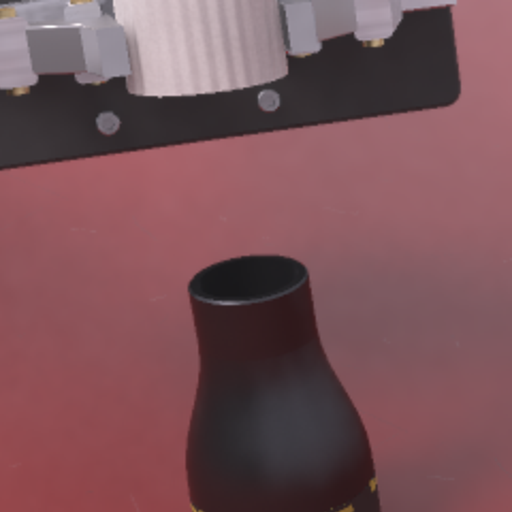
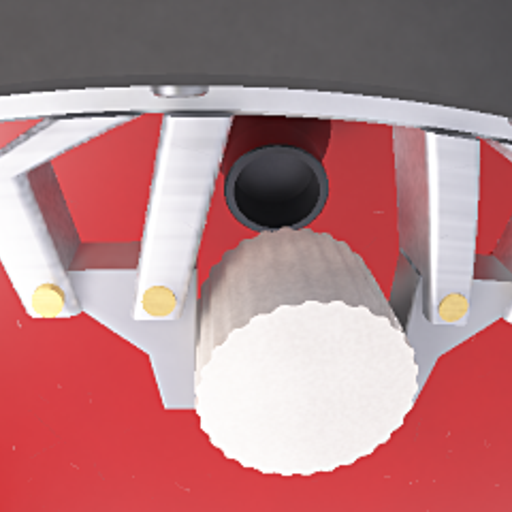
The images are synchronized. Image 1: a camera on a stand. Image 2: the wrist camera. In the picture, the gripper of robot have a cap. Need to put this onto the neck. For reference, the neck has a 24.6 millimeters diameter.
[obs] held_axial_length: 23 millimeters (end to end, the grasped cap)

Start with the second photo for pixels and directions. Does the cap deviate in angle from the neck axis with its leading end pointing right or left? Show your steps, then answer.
Leading end at (288, 312)
20 mm back along its center line: (306, 386)
If it were straight, that would be at (298, 404)
The difference has a component of 10.0 px right
At about 7.0 px/mm, that's 10.0 / 7.0 = 1.4 mm
Its rear end leans asin(1.4 / 20) = 4° that way, so its leading end points left
Answer: left
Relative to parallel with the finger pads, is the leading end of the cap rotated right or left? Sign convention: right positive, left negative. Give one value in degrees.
0
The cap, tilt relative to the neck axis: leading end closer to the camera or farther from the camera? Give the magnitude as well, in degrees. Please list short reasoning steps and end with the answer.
If it were straight, the cap would be seen about 42° from end-on
It's seen about 33° from end-on
Its rear end leans 42 - 33 = 9° closer to the camera, so its leading end points farther from the camera
Answer: farther, 9°
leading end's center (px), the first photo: (208, 81)
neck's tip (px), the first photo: (247, 277)
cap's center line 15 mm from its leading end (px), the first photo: (196, 4)
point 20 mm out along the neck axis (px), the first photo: (232, 186)
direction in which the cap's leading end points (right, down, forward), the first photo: [0.08, 0.94, 0.34]
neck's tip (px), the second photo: (277, 192)
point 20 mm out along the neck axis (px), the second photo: (284, 240)
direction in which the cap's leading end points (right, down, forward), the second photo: [-0.02, -0.60, 0.80]
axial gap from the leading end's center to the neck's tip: 42.1 mm
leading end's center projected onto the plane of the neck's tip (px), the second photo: (272, 191)
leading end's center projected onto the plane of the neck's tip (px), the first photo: (242, 278)
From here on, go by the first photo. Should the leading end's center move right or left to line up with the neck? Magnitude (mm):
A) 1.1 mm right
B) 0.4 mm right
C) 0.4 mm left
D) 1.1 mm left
A
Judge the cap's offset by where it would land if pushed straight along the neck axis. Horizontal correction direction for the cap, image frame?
right
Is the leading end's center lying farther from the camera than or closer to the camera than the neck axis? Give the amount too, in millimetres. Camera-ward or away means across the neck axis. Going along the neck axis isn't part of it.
closer, 0.1 mm
